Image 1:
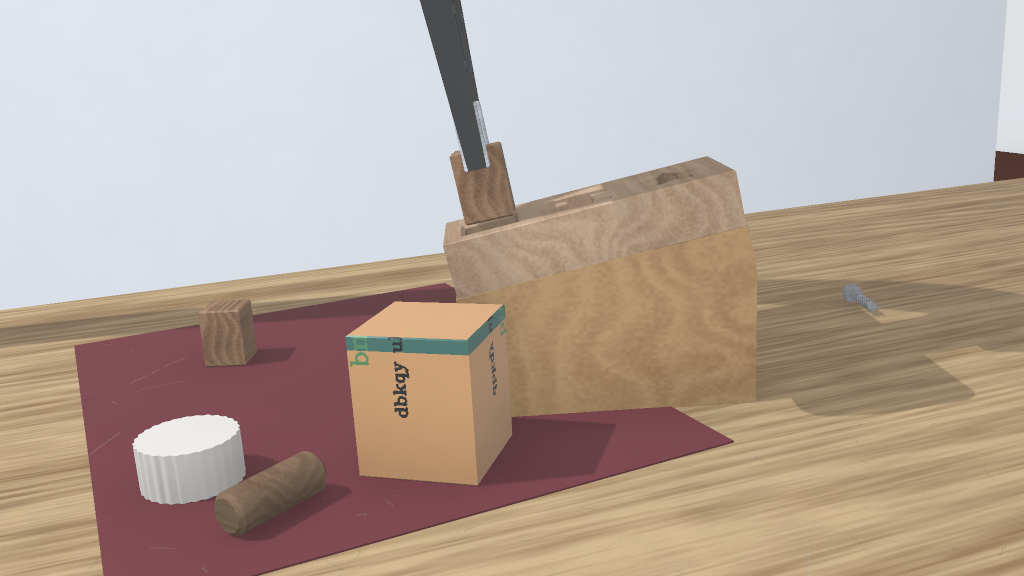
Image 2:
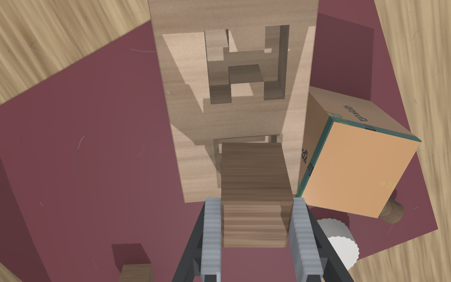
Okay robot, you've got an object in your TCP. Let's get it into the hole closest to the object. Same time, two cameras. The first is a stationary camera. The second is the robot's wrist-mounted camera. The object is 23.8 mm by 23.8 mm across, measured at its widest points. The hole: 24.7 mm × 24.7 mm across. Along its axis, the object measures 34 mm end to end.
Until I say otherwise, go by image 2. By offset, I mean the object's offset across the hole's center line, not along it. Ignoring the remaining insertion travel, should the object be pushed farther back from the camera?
Yes.

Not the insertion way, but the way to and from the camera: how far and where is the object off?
1.7 mm too close to the camera

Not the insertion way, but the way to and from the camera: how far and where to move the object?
1.7 mm farther from the camera

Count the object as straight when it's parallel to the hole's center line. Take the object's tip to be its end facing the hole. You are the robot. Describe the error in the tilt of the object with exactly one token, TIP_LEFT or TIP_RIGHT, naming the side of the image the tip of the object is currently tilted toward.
TIP_RIGHT

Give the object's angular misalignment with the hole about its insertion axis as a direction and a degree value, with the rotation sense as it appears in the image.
clockwise 2.9 deg

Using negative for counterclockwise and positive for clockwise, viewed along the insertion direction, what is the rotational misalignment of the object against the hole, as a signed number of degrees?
+2.9°

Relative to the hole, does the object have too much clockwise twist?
Yes.

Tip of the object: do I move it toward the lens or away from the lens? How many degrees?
Toward the lens, 2.1°

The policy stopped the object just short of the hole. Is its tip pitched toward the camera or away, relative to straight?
Its tip is pitched away from the camera.
